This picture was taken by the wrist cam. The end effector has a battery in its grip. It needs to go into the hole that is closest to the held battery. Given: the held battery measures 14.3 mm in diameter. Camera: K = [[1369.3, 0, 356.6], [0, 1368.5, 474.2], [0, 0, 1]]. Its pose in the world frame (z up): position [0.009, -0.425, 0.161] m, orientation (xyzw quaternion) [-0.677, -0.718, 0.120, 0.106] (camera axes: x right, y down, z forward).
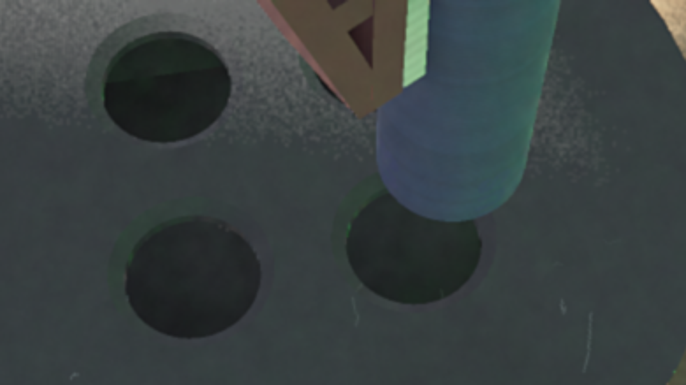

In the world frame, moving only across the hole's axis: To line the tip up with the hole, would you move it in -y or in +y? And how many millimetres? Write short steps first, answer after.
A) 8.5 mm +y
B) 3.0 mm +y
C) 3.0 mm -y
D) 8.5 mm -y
Move right ≈ -3.1 mm, along [0.03, 1.00, 0.00]
Move away from the camera ≈ 2.9 mm, along [-1.00, 0.03, 0.00]
y: -3.1 × 1.0 + 2.9 × 0.03 = -3.0 mm
Answer: C

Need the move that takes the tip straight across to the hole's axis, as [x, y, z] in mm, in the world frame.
[-2.9, -3.0, 0.0]

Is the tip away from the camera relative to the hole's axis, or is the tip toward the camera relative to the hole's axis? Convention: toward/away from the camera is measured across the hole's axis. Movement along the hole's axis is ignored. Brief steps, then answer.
Tip at (450, 156), hole at (413, 237)
Gap along the axis ≈ 21.9 mm
Pushed straight in, it lands at (440, 262)
Its miss has a component of 22.9 px toward the camera
Scale that way ≈ 8.03 px/mm
Offset = 22.9 / 8.03 = 2.9 mm
Answer: Toward

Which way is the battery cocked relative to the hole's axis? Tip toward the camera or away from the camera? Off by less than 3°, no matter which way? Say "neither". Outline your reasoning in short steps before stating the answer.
If it were straight, the battery would be seen about 32° from end-on
It's seen about 30° from end-on
Its top leans 32 - 30 = 2° toward the camera, so its tip points away from the camera
Answer: neither

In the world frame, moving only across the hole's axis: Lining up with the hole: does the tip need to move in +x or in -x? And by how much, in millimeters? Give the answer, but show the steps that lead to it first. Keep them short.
Move right ≈ -3.1 mm, along [0.03, 1.00, 0.00]
Move away from the camera ≈ 2.9 mm, along [-1.00, 0.03, 0.00]
x: -3.1 × 0.03 + 2.9 × -1.0 = -3.0 mm
Answer: 3.0 mm -x

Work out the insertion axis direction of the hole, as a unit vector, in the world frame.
[0.00, 0.00, -1.00]
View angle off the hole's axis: 28°
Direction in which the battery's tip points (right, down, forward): [0.01, 0.29, 0.96]
